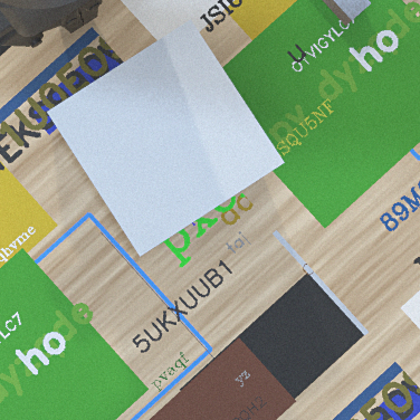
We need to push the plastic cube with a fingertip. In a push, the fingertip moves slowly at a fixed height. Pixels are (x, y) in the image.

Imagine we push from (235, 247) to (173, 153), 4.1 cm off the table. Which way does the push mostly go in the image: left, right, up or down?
up

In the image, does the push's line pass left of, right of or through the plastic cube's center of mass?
Through it

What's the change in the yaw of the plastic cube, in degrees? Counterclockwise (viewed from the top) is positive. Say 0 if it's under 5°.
0
